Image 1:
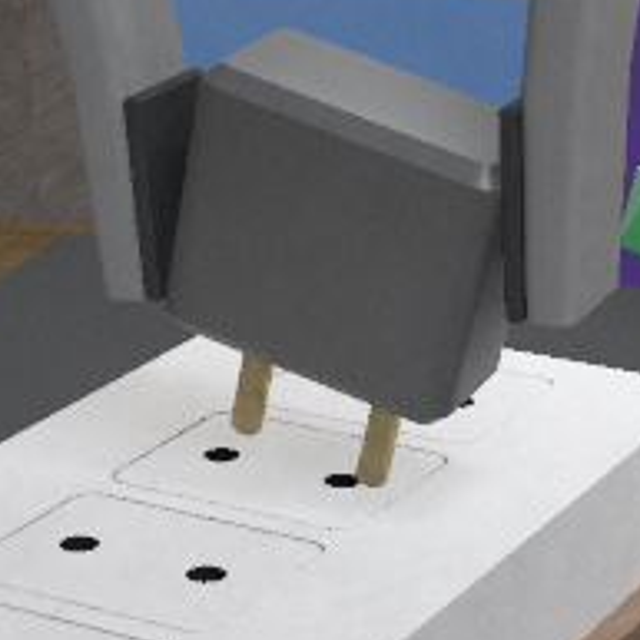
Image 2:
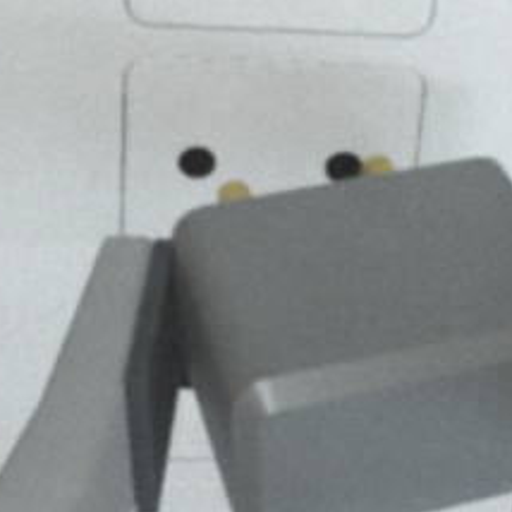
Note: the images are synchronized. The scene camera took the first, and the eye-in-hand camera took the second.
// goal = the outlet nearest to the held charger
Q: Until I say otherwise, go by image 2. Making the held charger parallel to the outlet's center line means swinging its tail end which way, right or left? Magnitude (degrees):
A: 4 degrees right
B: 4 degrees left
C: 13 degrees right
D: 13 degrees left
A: D
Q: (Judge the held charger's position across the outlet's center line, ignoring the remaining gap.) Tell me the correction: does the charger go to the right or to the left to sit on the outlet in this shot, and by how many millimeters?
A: To the left, 4 millimeters
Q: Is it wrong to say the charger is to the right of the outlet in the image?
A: No
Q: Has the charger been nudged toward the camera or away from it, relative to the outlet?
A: Away from it
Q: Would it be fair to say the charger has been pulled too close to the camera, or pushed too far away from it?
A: pushed
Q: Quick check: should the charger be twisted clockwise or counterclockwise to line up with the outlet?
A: clockwise
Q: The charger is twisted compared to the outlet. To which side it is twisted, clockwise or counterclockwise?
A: Counterclockwise
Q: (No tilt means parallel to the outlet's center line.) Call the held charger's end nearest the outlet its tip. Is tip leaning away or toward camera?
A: toward
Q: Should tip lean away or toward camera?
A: away
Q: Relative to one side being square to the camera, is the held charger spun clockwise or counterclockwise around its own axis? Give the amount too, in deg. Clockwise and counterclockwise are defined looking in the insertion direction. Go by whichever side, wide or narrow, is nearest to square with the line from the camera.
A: clockwise, 20 degrees
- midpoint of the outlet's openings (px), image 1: [281, 467]
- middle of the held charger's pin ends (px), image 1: [307, 455]
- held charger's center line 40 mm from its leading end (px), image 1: [367, 171]
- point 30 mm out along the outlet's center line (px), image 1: [277, 247]
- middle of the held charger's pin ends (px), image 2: [304, 179]
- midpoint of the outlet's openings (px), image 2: [270, 165]
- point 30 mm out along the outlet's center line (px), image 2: [275, 308]
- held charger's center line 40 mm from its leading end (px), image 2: [403, 382]
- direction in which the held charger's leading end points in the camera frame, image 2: [-0.31, -0.46, 0.83]
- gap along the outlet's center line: 3 mm
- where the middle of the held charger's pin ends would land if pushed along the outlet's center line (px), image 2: [303, 167]
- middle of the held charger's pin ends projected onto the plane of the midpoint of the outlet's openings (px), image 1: [307, 474]
